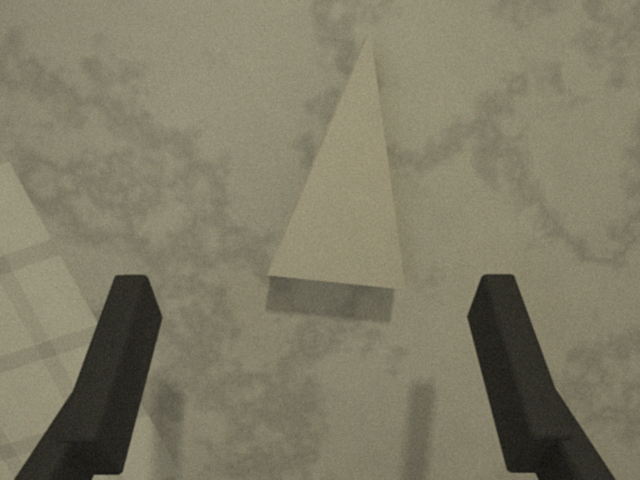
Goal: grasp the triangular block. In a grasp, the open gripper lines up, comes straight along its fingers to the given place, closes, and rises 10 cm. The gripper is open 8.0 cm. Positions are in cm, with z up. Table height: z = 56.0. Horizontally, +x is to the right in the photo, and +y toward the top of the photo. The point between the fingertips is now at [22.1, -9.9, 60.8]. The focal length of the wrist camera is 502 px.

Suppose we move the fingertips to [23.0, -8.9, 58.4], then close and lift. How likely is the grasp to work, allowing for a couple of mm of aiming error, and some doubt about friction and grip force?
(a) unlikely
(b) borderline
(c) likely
a

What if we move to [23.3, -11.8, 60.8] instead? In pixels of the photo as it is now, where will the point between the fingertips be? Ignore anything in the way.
[361, 363]

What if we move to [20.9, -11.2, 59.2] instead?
[273, 315]

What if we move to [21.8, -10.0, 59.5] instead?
[304, 283]

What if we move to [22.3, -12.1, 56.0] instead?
[322, 303]

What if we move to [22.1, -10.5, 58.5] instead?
[315, 284]

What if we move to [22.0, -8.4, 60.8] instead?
[312, 239]
